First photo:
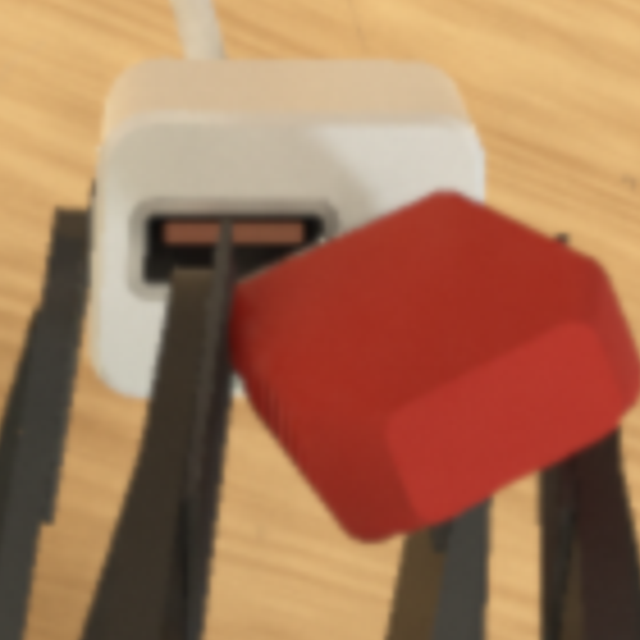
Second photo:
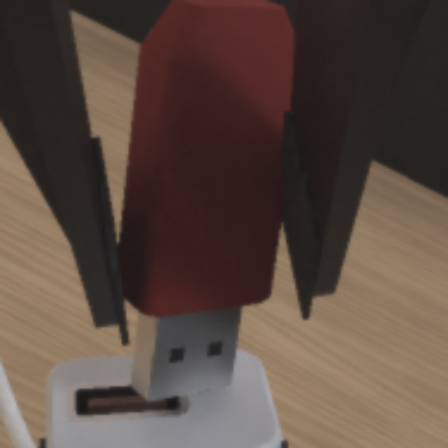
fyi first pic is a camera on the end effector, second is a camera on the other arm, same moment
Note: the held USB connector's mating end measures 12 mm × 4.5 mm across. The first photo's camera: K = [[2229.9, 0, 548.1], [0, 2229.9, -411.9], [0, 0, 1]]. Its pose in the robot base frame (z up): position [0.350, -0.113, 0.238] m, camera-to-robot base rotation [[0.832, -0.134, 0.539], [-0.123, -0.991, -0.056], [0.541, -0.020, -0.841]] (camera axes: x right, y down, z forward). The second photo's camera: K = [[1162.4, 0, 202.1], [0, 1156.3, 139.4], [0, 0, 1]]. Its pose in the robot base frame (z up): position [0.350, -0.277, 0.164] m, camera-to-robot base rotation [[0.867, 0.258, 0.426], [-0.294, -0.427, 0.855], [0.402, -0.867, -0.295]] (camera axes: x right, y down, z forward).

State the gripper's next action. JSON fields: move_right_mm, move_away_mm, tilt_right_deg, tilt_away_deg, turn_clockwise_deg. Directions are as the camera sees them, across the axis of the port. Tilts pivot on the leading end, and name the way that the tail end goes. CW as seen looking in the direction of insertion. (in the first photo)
{"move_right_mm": -6.3, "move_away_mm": -1.9, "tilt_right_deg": -9, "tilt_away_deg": 9, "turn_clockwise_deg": 23}
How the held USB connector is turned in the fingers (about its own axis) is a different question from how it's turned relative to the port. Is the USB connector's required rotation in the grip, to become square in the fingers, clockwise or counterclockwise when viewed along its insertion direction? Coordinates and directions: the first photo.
Clockwise
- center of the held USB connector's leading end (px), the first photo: (326, 273)
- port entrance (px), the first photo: (233, 249)
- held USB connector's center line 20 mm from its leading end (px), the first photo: (387, 323)
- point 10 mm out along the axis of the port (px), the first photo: (235, 298)
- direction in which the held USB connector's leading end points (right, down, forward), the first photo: [-0.29, 0.13, 0.95]
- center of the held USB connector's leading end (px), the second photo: (181, 386)
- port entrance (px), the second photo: (127, 399)
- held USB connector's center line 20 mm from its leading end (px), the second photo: (200, 233)
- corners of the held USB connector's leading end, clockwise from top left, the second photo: (129, 385), (213, 371), (232, 387), (146, 402)
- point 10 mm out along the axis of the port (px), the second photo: (126, 332)
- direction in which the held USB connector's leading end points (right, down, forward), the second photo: [-0.12, 0.96, 0.26]
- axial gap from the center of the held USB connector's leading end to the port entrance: 2.2 mm
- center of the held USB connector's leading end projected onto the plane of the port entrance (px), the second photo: (181, 401)
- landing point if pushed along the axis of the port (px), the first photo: (324, 262)
